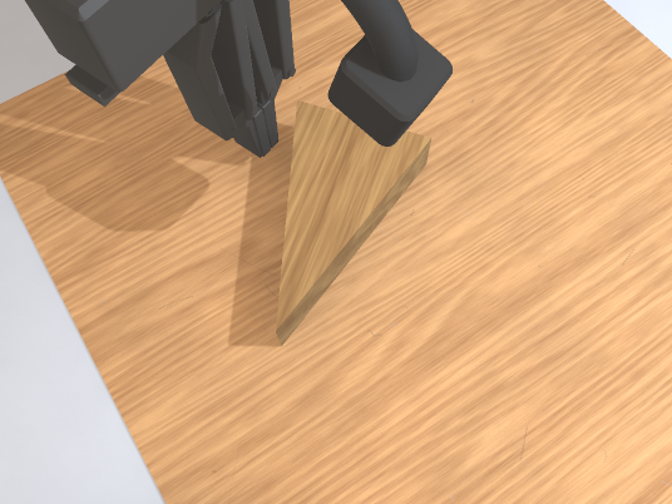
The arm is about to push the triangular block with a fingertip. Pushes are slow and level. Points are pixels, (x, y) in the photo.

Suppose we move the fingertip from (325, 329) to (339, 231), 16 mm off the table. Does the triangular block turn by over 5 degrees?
Yes
